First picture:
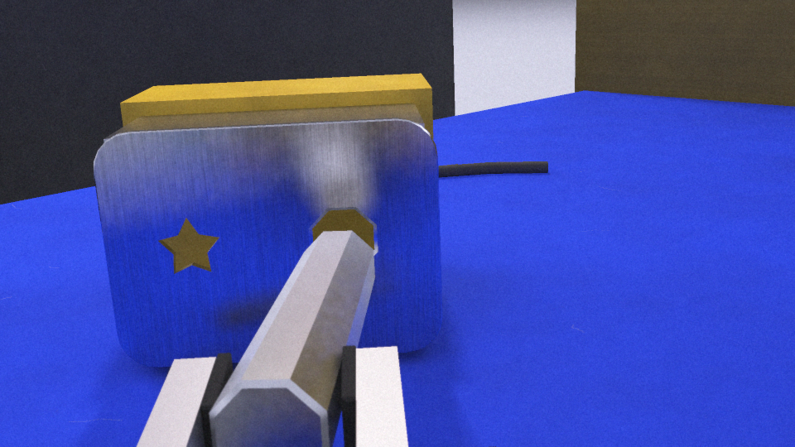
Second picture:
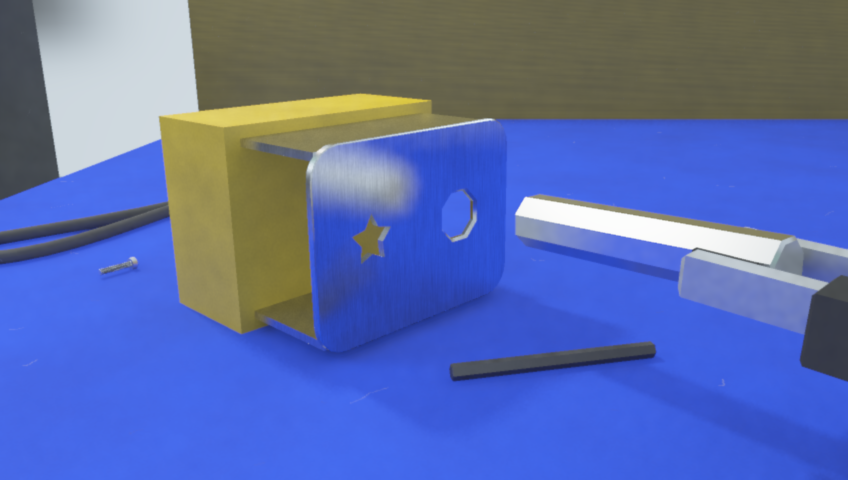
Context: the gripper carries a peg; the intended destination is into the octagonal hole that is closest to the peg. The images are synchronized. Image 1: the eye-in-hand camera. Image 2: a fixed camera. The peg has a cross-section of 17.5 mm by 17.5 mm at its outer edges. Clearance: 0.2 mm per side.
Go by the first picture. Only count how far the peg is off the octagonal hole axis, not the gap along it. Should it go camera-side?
No.
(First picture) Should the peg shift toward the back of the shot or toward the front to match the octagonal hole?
Toward the back
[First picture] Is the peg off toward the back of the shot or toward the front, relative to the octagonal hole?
Toward the front
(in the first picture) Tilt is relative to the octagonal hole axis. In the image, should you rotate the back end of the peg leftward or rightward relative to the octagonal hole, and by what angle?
Rightward, 5.7°
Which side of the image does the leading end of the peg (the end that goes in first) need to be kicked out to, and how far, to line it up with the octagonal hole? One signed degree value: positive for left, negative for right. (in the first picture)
5.7°
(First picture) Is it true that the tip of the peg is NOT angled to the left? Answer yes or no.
yes
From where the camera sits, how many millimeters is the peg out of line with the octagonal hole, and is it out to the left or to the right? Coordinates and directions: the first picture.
0.6 mm, to the left
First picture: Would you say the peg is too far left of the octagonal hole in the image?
Yes
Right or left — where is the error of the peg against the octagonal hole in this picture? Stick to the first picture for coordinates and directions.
Left
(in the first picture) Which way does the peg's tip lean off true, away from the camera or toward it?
Away
